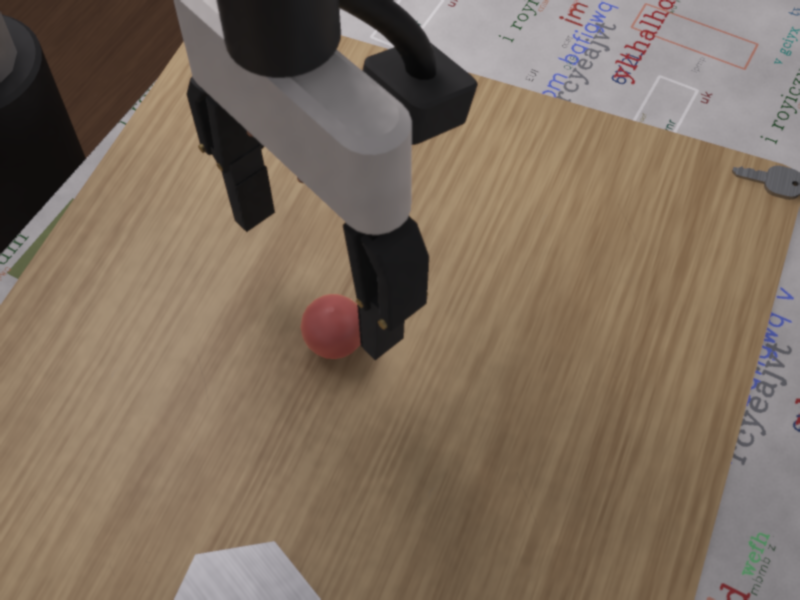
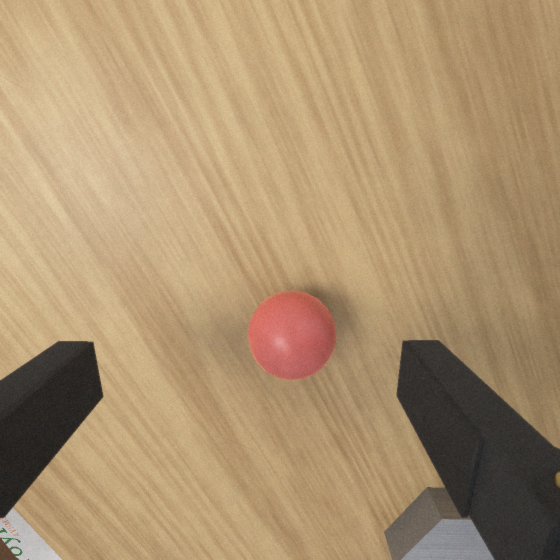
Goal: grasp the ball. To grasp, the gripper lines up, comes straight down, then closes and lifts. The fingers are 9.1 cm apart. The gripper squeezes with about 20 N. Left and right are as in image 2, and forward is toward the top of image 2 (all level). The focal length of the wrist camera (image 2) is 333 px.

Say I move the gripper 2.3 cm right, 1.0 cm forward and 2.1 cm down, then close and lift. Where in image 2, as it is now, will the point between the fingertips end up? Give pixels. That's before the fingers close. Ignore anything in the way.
[319, 312]

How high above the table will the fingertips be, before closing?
2.5 cm

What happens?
It slips out of the fingers as they lift.

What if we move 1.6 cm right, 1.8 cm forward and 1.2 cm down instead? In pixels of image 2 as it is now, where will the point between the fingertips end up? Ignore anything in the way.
[299, 300]

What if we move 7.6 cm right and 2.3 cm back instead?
[487, 432]
